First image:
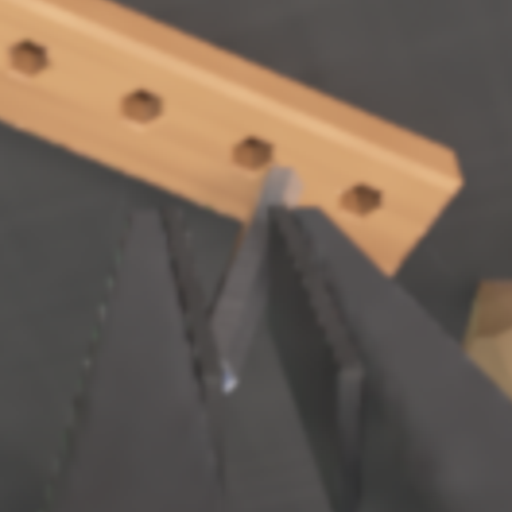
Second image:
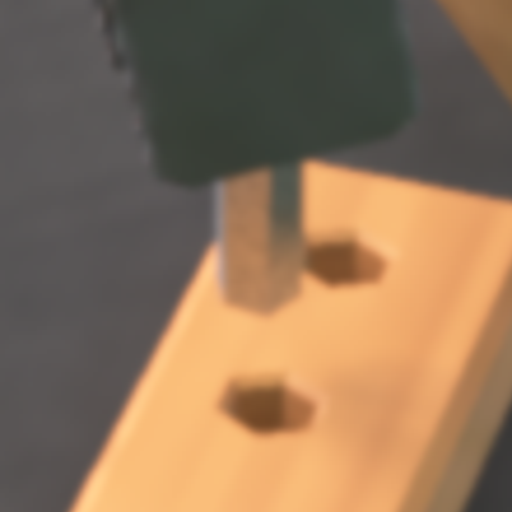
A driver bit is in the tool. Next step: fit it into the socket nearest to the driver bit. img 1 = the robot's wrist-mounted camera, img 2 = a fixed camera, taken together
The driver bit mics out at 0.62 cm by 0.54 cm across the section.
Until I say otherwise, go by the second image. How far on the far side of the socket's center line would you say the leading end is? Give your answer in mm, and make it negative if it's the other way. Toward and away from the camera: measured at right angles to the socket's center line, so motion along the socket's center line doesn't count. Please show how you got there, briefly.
The second image: leading end at (259, 286), socket at (272, 403)
The first image: leading end at (283, 181), socket at (252, 156)
Let g be the gap along the axis, d the offset away from the second image's camera, and s the offset to the right in the second image
s ≈ -1.5 mm
In the second image it looks 7.7 mm out along the axis: 0.82 g + 0.58 d = 7.7
In the first image it looks 4.1 mm across the axis (right is positive): 0.95 d - 0.31 s = 4.1
Solving: g = 6.7 mm, d = 3.8 mm
Answer: 3.8
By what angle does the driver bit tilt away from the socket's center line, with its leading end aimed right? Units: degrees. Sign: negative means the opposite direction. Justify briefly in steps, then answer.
Leading end at (259, 286)
10 mm back along its center line: (260, 188)
If it were straight, that would be at (267, 161)
The difference has a component of 5.4 px left
At about 15.14 px/mm, that's 5.4 / 15.14 = 0.4 mm
Its tail end leans asin(0.4 / 10) = 2° that way, so its leading end points right
Answer: 2
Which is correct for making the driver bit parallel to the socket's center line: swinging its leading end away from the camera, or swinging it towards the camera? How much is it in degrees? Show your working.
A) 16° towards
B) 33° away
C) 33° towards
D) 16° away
If it were straight, the driver bit would be seen about 56° from end-on
It's seen about 40° from end-on
Its tail end leans 56 - 40 = 16° towards the camera, so its leading end points away from the camera
Answer: A
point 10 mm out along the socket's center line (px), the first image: (255, 197)
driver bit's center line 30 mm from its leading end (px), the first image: (238, 299)
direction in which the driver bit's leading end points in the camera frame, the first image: [0.33, -0.38, 0.86]
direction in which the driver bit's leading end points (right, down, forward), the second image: [0.01, 0.66, 0.75]
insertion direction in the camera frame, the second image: [-0.04, 0.84, 0.55]
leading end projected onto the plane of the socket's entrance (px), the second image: (253, 368)
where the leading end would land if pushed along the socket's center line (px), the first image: (280, 154)
